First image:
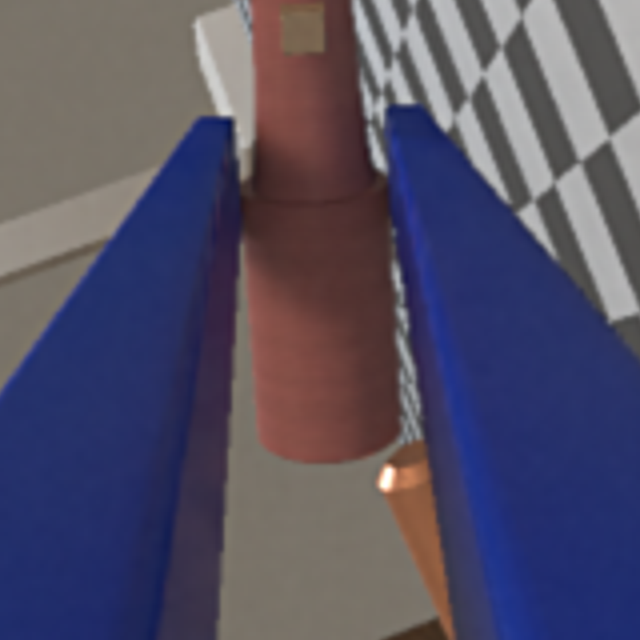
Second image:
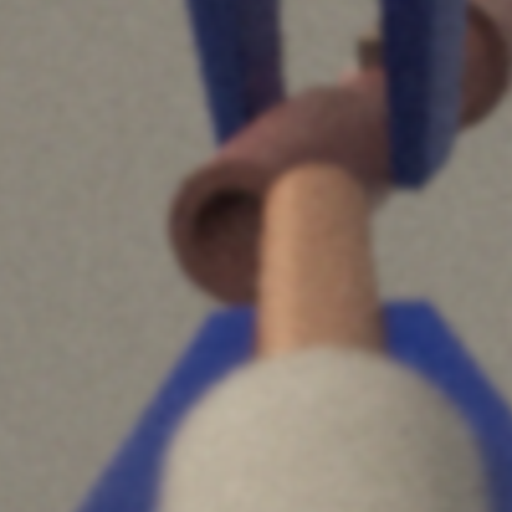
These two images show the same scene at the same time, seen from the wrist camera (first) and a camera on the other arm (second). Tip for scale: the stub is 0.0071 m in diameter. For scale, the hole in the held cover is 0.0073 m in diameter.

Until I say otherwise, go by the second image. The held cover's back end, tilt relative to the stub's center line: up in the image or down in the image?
up
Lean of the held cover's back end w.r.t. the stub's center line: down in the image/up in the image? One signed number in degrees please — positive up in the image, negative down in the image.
5
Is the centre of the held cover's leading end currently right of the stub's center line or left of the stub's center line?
left
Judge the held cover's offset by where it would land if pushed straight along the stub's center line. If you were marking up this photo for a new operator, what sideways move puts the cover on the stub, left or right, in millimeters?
Right, 6 mm
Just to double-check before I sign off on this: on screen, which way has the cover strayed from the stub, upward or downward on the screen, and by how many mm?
Downward, 3 mm
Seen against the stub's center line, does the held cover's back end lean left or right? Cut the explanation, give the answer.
right
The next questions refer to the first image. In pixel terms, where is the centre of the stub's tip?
(415, 452)
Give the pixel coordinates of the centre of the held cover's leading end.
(330, 433)
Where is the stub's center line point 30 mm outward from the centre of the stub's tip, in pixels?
(256, 97)
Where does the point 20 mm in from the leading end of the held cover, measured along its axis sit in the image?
(314, 186)
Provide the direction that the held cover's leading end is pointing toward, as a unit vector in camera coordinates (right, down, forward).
[0.06, 0.97, 0.23]
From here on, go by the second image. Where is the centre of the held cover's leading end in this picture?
(238, 236)
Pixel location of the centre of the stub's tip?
(317, 212)
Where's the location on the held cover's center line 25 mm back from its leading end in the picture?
(351, 138)
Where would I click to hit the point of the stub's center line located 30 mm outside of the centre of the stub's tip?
(315, 128)
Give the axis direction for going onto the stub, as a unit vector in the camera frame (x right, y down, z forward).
[0.00, 0.24, -0.97]
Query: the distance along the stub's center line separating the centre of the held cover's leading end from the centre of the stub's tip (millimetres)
3
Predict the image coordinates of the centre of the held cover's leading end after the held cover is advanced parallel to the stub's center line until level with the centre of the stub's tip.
(237, 247)
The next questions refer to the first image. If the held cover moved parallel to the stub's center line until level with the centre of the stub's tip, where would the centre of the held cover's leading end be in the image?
(347, 469)
